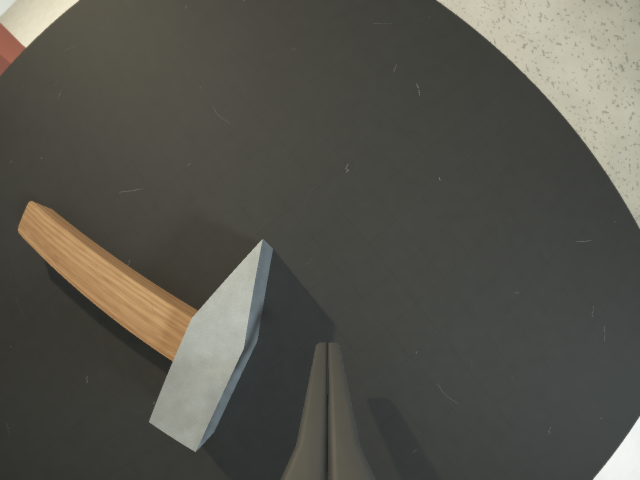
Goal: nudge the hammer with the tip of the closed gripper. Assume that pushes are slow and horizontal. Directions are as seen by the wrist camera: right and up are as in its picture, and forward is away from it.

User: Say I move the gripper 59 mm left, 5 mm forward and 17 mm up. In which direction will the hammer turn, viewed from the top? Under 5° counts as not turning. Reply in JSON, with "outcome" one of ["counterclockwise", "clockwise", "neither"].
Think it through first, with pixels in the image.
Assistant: The push goes from (327, 346) to (207, 306).
In the image, it goes mostly left.
The center of mass is at (198, 352). Projected to the push's height, it's at (191, 355).
The push's line passes above the center of mass.
Pushing left, above the center of mass, turns it counterclockwise.
Answer: {"outcome": "counterclockwise"}

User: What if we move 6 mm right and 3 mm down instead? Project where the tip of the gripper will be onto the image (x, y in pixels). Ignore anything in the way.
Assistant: (339, 351)

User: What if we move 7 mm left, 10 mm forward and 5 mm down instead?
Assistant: (312, 348)

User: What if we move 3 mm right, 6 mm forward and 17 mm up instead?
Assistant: (333, 308)
